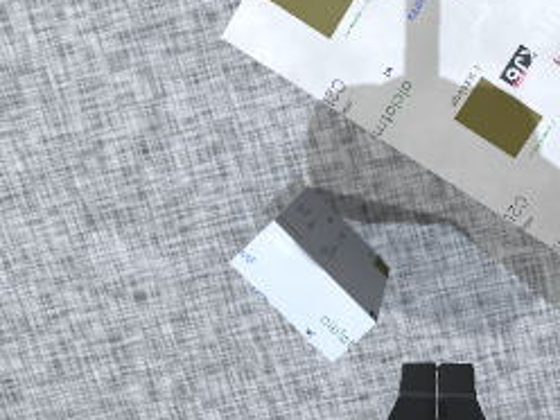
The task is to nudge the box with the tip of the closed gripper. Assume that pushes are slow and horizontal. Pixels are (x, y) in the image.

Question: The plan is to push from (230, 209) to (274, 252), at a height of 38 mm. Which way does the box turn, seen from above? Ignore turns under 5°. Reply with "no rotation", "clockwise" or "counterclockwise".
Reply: counterclockwise
